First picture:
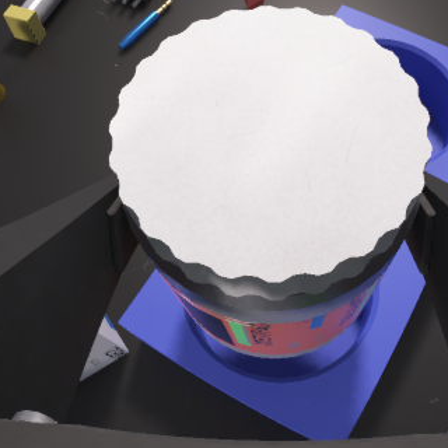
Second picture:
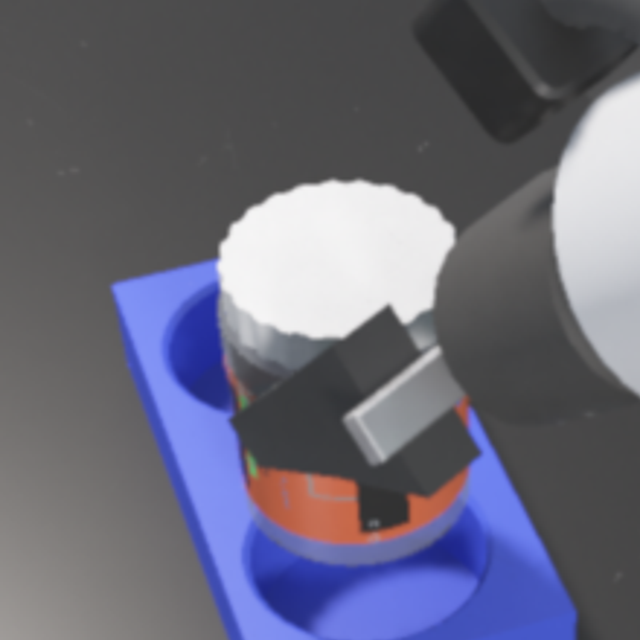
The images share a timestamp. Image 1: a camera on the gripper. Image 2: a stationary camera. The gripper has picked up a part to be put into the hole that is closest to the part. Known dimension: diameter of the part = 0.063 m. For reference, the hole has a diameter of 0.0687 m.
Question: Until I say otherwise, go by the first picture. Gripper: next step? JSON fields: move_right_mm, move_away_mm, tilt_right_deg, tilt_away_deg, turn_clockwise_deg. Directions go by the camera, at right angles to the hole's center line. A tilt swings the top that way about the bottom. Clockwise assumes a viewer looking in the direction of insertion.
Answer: {"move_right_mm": 1.6, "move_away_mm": -0.1, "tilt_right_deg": 0, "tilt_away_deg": 0, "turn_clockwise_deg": 0}
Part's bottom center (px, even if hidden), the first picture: (274,261)
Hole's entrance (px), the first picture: (280,284)
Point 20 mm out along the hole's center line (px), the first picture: (280,267)
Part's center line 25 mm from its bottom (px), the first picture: (273,233)
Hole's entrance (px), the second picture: (367,547)
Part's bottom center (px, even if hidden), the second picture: (358,486)
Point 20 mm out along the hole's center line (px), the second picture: (363,499)
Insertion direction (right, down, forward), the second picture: [0.01, 0.64, 0.77]
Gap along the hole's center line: 26.4 mm
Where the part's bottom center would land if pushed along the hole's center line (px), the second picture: (363,550)
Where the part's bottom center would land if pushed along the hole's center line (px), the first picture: (275,284)
